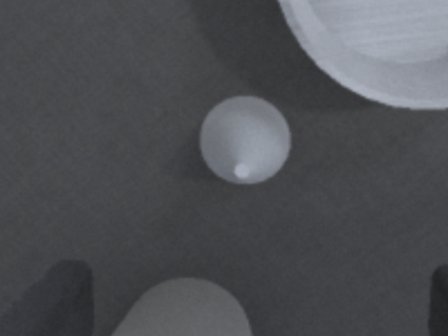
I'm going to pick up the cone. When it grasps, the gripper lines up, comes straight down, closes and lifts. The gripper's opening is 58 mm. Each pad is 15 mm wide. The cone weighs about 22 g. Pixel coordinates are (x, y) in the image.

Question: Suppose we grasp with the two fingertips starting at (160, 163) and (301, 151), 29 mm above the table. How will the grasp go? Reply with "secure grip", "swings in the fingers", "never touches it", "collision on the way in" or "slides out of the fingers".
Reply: secure grip
